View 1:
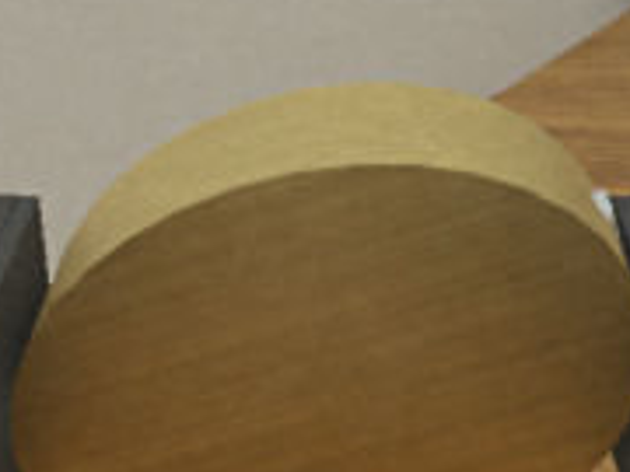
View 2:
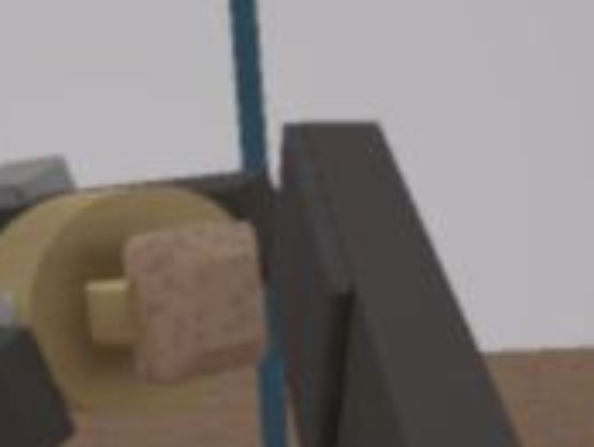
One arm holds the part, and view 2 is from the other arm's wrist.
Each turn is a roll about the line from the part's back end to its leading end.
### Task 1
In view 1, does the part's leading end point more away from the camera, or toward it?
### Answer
away
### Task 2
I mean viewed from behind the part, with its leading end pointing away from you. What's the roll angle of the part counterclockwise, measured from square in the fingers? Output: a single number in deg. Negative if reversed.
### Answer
19
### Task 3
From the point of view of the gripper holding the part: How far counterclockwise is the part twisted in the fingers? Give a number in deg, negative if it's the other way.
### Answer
19
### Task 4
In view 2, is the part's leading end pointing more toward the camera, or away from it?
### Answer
toward
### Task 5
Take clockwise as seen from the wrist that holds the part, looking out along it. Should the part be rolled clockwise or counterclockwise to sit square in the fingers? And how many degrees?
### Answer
19° clockwise
